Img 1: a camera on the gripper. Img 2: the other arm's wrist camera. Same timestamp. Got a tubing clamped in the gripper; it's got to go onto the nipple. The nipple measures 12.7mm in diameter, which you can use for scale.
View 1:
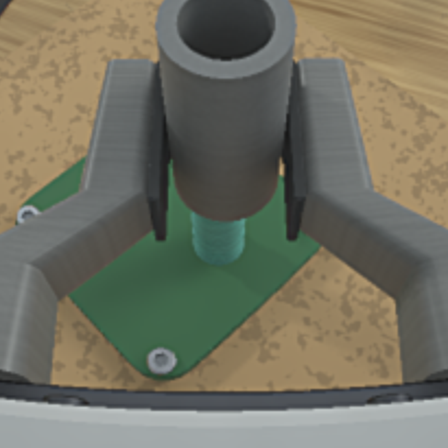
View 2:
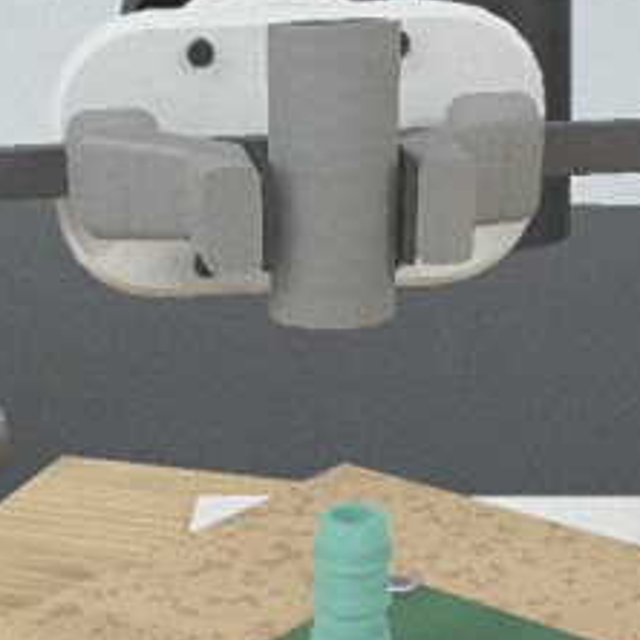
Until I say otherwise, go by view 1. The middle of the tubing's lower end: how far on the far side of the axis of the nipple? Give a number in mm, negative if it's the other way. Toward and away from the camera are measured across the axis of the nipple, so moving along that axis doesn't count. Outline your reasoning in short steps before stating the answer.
View 1: lower end at (226, 175), nipple at (217, 189)
View 2: lower end at (332, 314), nipple at (352, 514)
Let g be the gap along the axis, d the offset away from view 1's camera, and s the offset to the right in view 1
s ≈ 1.6 mm
In view 1 it looks 2.5 mm out along the axis: 0.47 g + 0.88 d - 0.01 s = 2.5
In view 2 it looks 30.1 mm out along the axis: 0.92 g - 0.38 d - 0.06 s = 30.1
Solving: g = 27.9 mm, d = -12.0 mm
Answer: -12.0
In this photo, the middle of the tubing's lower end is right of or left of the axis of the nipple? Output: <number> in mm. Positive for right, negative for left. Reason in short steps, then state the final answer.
Lower end at (226, 175), nipple at (217, 189)
Gap along the axis ≈ 27.9 mm
Pushed straight on, it lands at (225, 238)
Its miss has a component of 7.7 px right
Scale that way ≈ 4.69 px/mm
Offset = 7.7 / 4.69 = 1.6 mm
Answer: 1.6
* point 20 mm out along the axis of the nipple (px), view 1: (216, 142)
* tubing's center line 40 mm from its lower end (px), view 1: (226, 28)
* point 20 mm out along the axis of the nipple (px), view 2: (353, 387)
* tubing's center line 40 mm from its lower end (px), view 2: (333, 33)
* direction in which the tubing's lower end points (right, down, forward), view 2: [0.04, 0.92, 0.40]
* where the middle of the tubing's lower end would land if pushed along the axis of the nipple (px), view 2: (330, 486)
